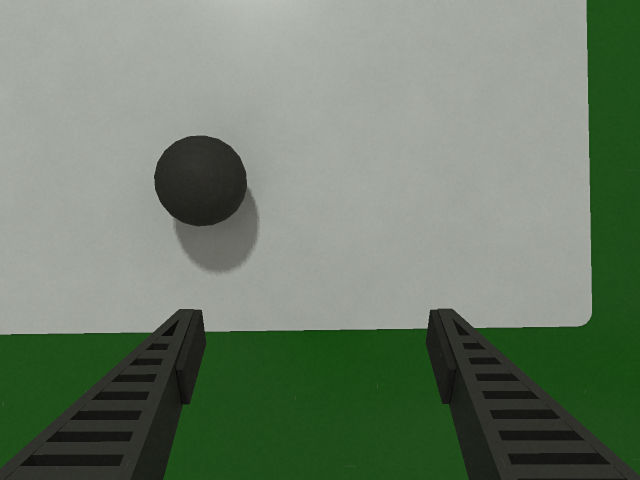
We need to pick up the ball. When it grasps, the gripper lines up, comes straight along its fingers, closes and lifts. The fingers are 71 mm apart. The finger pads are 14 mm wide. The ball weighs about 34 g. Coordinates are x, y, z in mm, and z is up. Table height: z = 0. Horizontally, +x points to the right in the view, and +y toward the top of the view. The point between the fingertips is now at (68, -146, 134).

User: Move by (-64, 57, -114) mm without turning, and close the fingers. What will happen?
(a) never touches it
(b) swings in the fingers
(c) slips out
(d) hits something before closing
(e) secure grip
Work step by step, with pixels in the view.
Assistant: Open fingertips: (129, 187) and (262, 187)
Their height above the table: 21 mm
Way in: clear.
The fingers overlap it by 25 mm from their tips.
Width at the pads: 47 mm
Once gripped, the pads press on it head-on.
Weight: about 34 g
Center of mass: (201, 181)
The pads can hold that.
Answer: e

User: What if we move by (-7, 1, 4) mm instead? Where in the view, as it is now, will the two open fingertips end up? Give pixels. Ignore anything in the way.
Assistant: (180, 325) and (408, 325)

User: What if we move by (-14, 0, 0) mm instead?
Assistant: (160, 326) and (383, 326)

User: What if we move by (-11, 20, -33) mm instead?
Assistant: (194, 259) and (380, 259)
